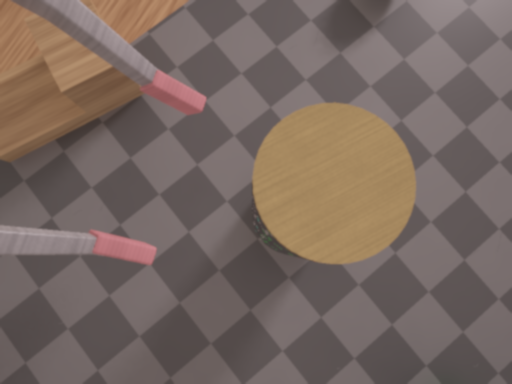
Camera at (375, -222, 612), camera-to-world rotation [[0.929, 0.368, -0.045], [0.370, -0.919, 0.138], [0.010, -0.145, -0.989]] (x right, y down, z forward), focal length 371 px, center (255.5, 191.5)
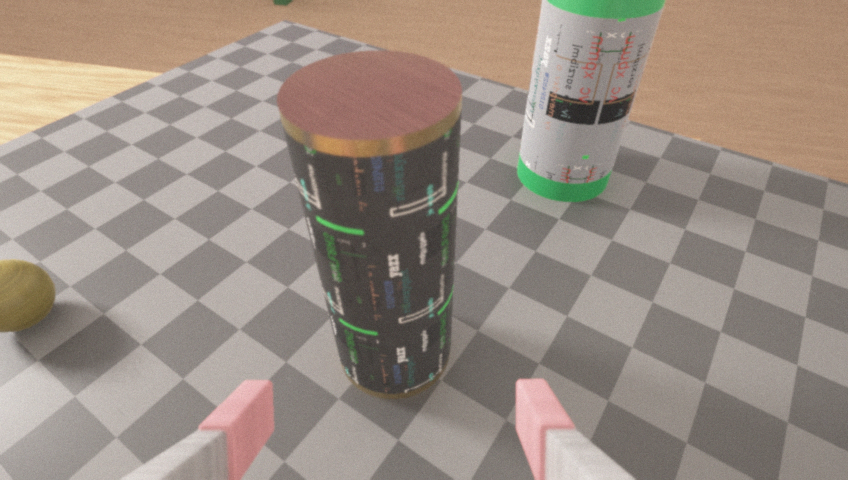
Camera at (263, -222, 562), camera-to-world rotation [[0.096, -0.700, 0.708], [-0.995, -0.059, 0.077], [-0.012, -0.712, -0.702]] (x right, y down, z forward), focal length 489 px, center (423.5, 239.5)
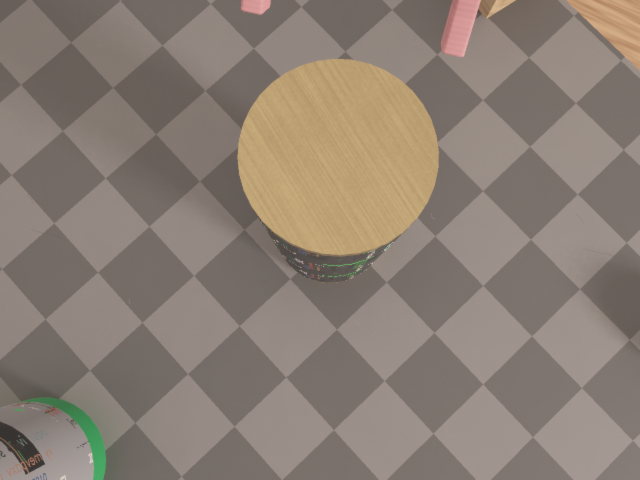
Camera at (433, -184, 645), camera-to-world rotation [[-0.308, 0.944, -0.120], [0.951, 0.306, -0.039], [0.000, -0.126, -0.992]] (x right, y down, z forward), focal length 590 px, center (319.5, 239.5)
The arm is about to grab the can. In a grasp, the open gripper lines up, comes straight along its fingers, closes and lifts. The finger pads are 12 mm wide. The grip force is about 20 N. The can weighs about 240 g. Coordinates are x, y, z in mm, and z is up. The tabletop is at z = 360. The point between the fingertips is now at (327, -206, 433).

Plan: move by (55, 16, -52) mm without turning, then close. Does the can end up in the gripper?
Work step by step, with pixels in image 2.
Open fingertips: (304, 341) and (460, 340)
Their height above the table: 21 mm
Way in: clear.
The fingers overlap it by 27 mm from their tips.
Width at the pads: 50 mm
Once gripped, the pads press on it about 15° from head-on.
Weight: about 240 g
Center of mass: (385, 250)
The pads can hold that.
Answer: Yes

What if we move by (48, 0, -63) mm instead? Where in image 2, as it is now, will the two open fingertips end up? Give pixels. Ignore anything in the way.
(340, 370) and (494, 370)
